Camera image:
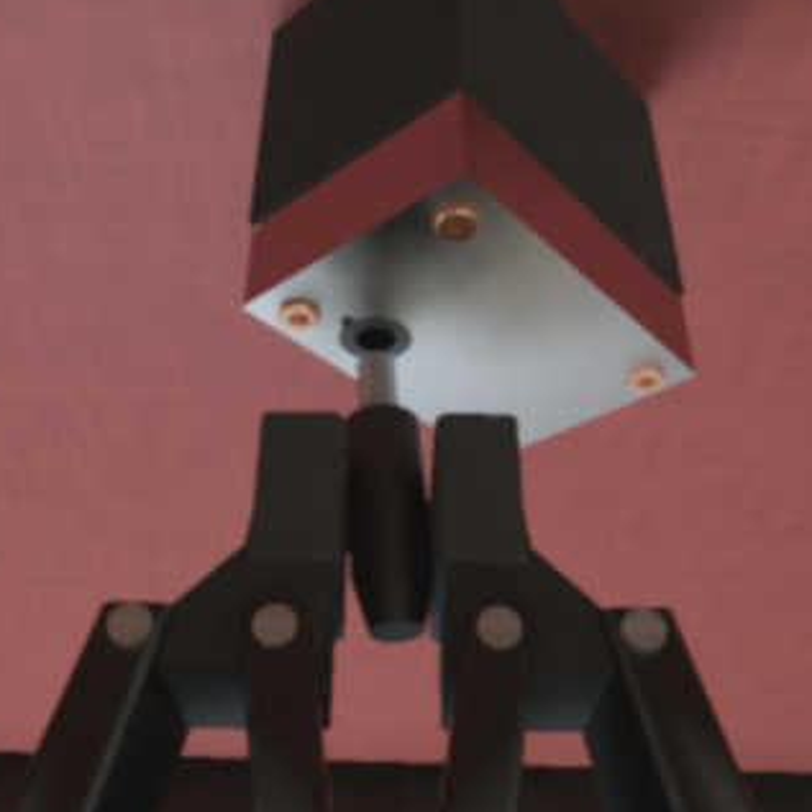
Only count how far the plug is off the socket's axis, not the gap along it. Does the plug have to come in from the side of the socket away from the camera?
No
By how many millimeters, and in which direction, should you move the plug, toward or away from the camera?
1 mm away from the camera
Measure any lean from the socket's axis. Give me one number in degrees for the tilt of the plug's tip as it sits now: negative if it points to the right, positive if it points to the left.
+5°
